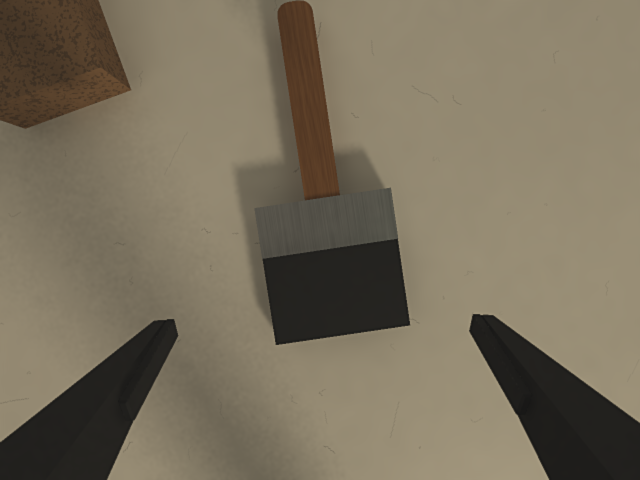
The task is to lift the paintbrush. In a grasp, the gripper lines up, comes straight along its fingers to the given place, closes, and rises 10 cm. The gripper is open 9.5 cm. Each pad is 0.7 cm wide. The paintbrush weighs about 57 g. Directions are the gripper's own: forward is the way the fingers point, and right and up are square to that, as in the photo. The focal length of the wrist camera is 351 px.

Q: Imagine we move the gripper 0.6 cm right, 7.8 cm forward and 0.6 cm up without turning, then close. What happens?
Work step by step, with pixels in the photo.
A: Open fingertips: [240, 215] and [424, 212]
Their height above the table: 1.0 cm
Way in: clear.
The fingers overlap it by 0.5 cm from their tips.
Width at the pads: 7.1 cm
Once gripped, the pads press on it about 5° from head-on.
Weight: about 57 g
Center of mass: [324, 214]
The pads can hold that.
Answer: It's held firmly, and lifts cleanly.

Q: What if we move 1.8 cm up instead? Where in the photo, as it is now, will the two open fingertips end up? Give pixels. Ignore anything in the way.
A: [164, 279] and [480, 274]

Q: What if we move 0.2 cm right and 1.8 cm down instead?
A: [192, 367] and [466, 363]
